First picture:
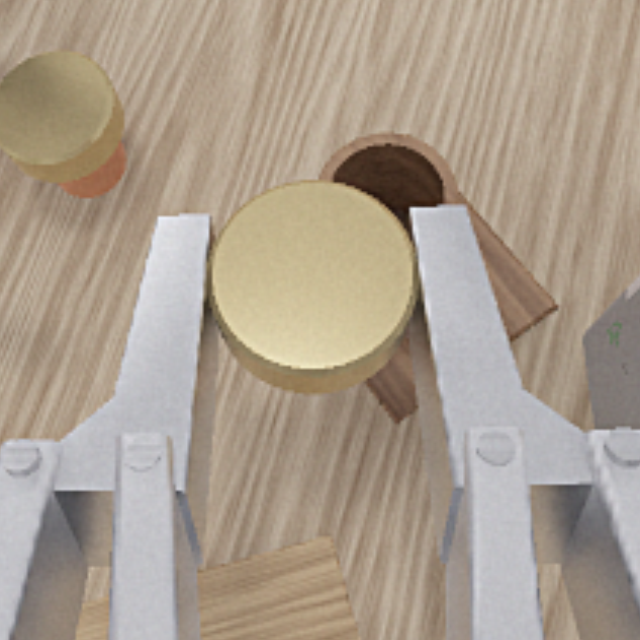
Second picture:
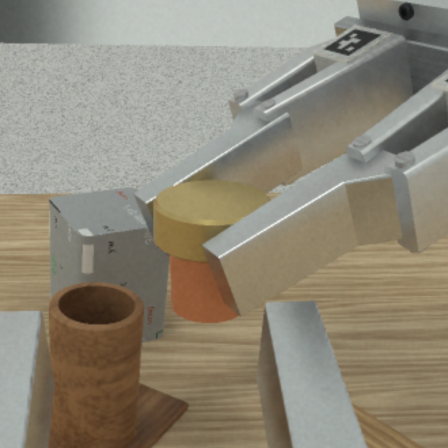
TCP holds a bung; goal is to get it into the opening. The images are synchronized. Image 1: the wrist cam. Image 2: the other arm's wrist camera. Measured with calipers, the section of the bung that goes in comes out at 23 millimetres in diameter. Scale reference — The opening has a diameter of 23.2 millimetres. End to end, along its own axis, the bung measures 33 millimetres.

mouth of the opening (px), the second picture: (96,304)
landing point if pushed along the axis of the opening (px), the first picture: (313,341)
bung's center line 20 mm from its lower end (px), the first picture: (312,301)
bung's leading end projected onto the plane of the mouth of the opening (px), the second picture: (206,312)
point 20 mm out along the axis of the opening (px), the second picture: (98,243)
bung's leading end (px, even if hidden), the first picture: (313,337)
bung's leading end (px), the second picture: (207,305)
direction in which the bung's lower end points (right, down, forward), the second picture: [0.03, 0.84, 0.55]
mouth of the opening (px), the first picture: (385,195)
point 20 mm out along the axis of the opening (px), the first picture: (388,148)
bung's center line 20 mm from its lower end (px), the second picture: (210,242)
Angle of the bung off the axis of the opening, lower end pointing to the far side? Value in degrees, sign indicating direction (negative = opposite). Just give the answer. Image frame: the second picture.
-1
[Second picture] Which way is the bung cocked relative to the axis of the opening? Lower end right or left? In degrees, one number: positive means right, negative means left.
4
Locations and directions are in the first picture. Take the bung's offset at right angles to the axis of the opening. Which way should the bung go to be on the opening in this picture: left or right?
right
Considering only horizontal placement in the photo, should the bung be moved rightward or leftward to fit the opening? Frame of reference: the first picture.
It should be moved rightward.
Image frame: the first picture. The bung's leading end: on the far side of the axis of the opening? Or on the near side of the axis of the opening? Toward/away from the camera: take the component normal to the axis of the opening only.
near side
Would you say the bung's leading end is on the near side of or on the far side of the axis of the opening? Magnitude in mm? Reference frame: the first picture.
near side, 29 mm
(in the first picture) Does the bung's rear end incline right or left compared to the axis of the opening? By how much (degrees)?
right, 3 degrees
